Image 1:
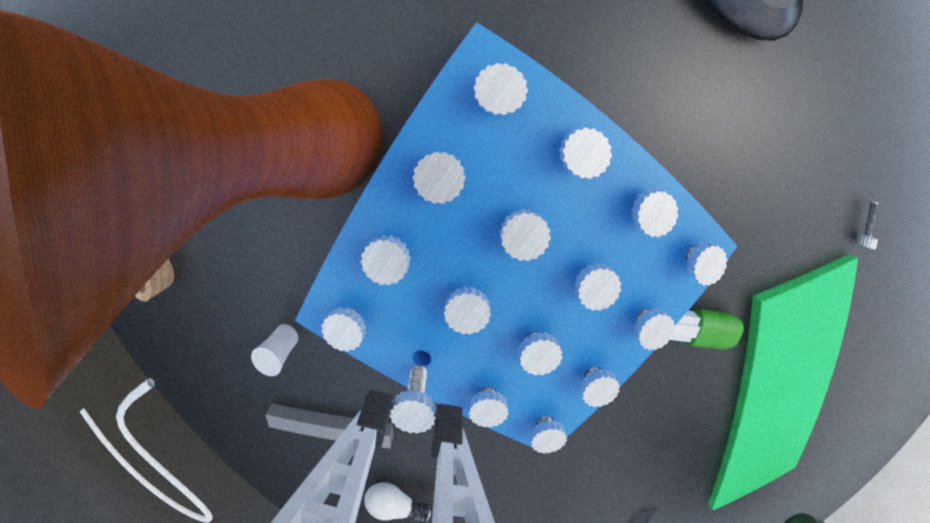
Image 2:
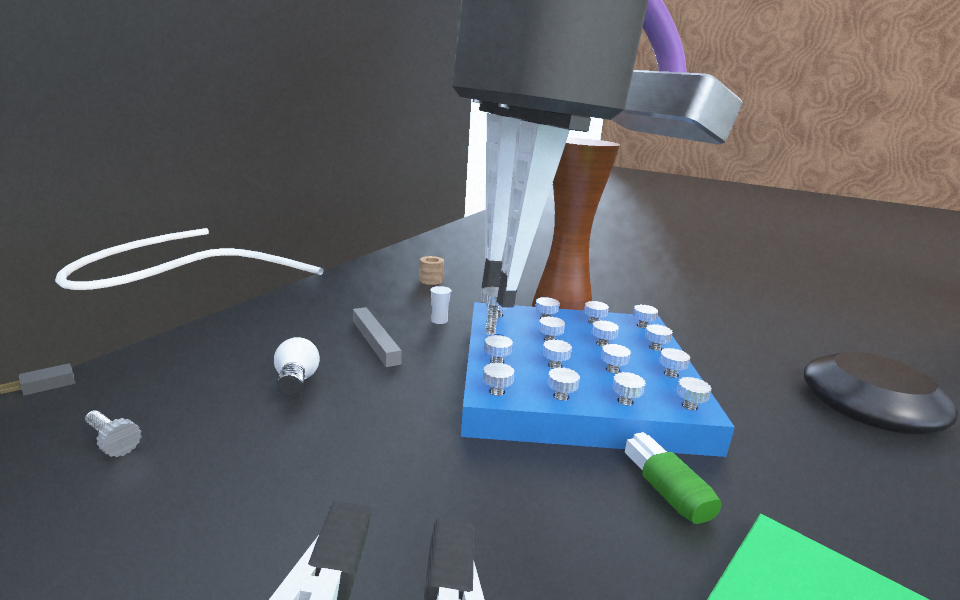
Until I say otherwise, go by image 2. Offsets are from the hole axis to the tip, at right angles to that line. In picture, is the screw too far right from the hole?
No

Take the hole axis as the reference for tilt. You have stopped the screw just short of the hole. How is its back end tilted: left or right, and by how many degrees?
Right, 2°

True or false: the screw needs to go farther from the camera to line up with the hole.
True
